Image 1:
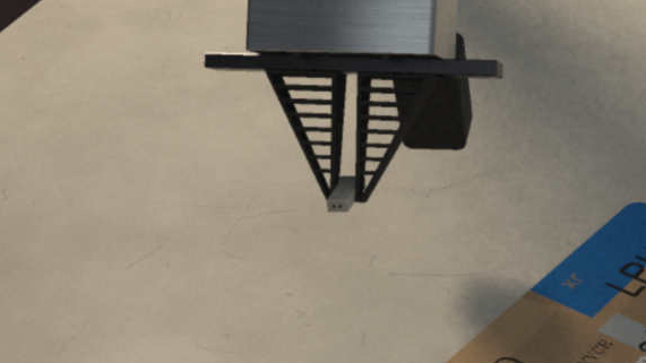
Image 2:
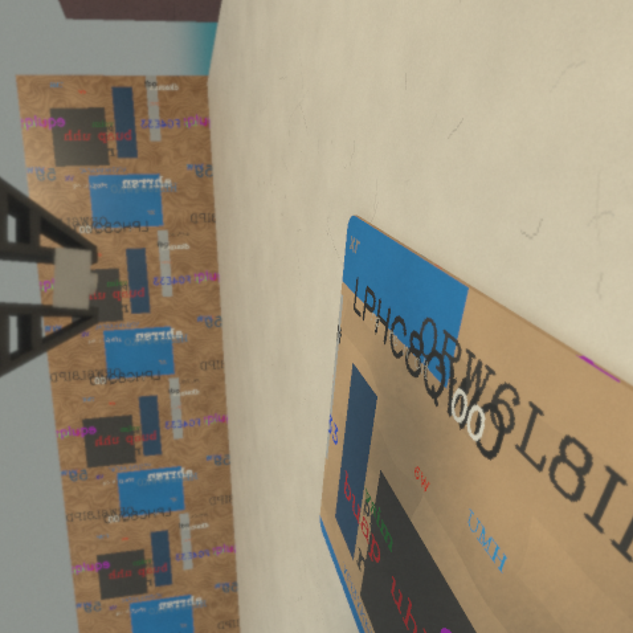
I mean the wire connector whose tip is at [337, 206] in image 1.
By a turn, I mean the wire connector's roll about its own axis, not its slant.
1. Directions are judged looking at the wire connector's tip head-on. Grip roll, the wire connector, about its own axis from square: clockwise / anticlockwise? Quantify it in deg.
3.6 degrees anticlockwise
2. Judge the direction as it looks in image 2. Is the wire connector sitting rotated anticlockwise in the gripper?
no
